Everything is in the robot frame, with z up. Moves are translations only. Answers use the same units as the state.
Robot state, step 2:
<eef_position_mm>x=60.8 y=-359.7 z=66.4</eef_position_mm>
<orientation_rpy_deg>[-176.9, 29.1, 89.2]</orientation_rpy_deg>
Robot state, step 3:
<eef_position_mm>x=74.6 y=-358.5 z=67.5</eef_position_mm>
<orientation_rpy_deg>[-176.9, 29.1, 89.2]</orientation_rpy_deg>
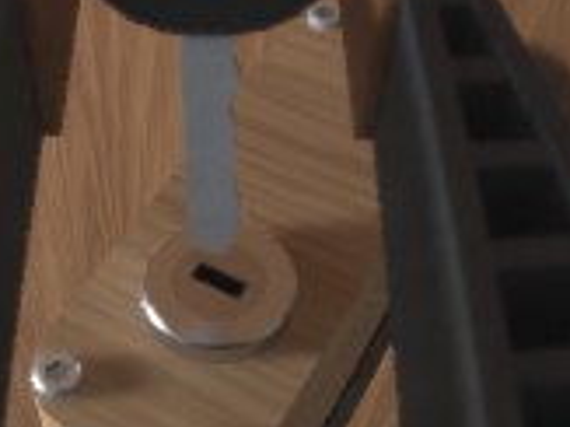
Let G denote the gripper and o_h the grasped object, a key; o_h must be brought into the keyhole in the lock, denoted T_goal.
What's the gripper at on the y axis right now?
-358.5 mm

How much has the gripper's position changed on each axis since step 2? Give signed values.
x=13.8 y=1.2 z=1.1
